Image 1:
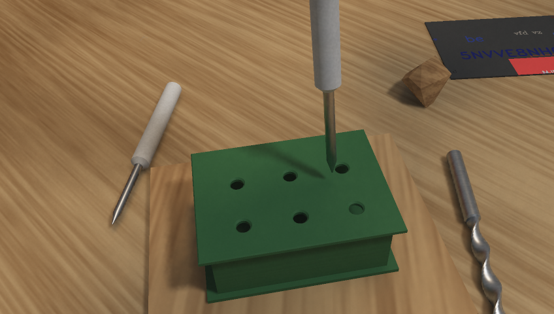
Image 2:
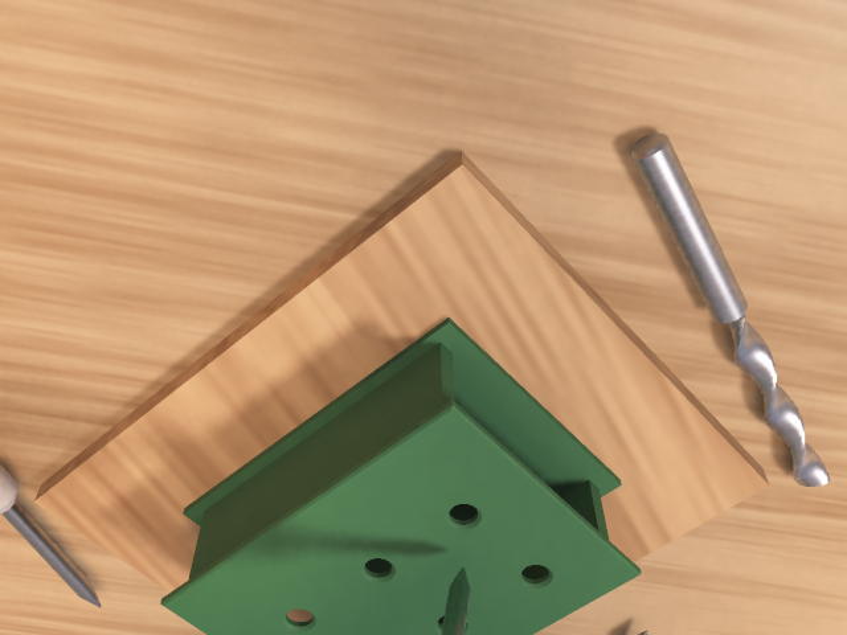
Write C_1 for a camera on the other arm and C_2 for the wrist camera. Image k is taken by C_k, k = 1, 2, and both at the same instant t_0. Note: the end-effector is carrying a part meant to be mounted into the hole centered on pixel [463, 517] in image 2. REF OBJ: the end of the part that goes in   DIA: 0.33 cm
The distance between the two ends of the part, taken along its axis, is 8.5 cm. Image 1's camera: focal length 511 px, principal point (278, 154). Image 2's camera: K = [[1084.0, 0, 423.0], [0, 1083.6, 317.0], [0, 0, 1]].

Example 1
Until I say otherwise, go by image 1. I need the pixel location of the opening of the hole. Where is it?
(341, 167)
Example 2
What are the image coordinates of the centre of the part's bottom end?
(332, 172)
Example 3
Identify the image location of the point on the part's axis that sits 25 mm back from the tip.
(329, 105)
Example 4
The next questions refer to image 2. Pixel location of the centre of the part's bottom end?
(463, 568)
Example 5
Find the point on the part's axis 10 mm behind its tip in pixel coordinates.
(456, 613)
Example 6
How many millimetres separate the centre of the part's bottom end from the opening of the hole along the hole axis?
4.1 mm
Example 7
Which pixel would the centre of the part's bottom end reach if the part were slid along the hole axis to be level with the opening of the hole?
(462, 548)
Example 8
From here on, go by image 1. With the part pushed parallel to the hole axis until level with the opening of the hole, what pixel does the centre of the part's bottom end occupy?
(331, 180)
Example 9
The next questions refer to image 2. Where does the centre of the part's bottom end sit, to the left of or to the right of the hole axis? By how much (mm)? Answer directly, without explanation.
0.4 mm left
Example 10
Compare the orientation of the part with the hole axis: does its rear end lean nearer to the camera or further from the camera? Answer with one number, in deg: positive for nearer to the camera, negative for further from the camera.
7
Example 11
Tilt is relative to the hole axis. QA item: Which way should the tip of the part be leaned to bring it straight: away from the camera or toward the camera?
The tip should be leaned 7° toward the camera.
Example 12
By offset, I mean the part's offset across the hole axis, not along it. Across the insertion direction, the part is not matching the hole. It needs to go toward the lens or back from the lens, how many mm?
Toward the lens, 7.0 mm.
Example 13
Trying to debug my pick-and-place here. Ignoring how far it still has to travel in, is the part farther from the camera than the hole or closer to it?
Farther
